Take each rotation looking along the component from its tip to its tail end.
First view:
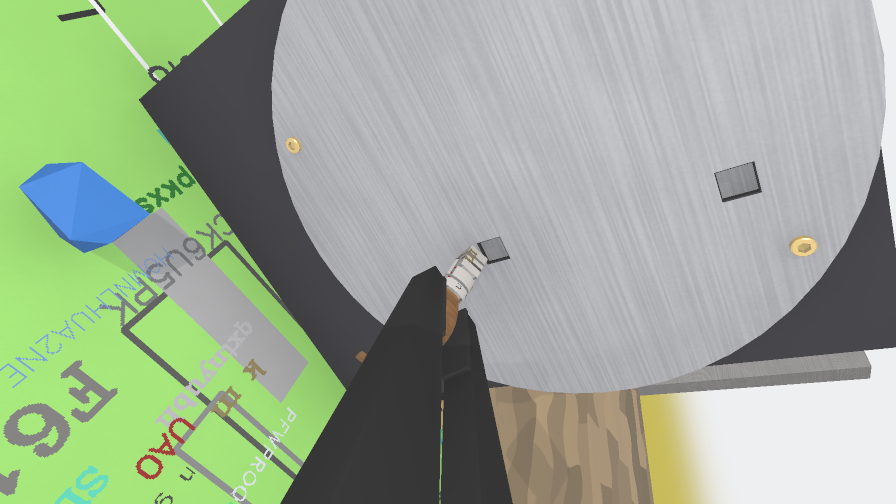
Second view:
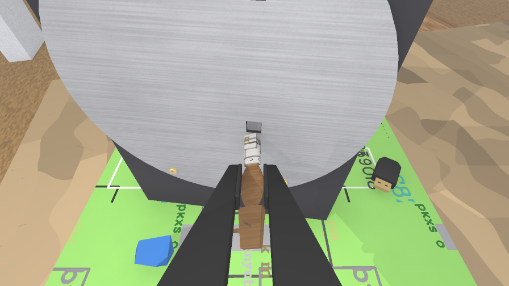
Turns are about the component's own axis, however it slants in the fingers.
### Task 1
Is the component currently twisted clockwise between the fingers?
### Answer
Yes
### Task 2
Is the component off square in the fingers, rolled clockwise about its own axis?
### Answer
Yes
